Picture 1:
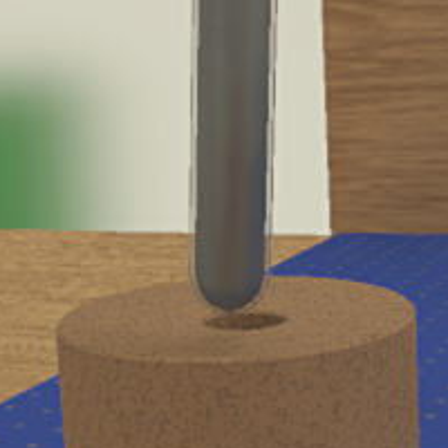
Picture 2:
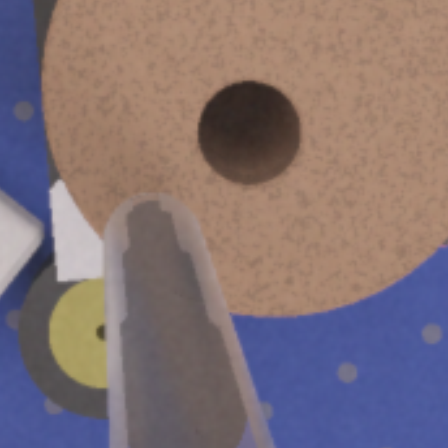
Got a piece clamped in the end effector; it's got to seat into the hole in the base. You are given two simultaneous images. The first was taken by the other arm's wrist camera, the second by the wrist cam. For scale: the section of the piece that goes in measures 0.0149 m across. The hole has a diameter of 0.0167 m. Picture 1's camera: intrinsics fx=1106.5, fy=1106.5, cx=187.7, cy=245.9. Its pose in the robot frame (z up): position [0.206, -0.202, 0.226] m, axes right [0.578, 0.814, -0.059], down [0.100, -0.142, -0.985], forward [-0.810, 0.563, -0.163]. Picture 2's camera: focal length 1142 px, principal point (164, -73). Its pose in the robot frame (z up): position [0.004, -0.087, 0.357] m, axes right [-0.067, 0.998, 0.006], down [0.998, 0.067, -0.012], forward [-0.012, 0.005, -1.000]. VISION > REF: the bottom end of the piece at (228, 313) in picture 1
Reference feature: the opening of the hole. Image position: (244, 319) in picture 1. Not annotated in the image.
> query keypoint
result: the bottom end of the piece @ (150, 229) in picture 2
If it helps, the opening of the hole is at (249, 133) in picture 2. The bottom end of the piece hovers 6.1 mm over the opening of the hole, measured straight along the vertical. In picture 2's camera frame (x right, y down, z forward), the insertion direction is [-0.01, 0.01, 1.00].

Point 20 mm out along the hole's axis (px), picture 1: (239, 221)
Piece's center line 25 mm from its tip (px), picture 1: (231, 176)
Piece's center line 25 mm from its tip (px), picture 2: (160, 284)
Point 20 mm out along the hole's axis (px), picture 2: (261, 157)
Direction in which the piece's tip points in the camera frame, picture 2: [-0.07, -0.03, 1.00]
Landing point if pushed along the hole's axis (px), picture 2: (150, 219)
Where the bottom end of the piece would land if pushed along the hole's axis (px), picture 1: (230, 346)
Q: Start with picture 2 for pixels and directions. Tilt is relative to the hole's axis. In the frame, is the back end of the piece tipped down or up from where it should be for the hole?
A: down
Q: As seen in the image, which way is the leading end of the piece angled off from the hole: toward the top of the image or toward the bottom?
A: top
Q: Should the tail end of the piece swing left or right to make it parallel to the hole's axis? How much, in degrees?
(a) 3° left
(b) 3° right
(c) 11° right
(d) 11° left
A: a
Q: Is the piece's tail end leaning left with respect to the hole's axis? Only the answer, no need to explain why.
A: No
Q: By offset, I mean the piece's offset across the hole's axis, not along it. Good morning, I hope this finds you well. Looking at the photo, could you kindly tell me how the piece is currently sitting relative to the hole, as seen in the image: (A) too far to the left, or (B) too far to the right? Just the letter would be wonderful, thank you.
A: A
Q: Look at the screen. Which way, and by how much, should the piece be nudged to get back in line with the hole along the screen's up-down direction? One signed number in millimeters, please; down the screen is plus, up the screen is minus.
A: -13.7 mm
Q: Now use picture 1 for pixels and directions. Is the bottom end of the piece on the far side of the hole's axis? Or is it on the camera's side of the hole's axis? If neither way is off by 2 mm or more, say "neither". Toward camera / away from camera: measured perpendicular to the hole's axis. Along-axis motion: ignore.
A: Camera's side
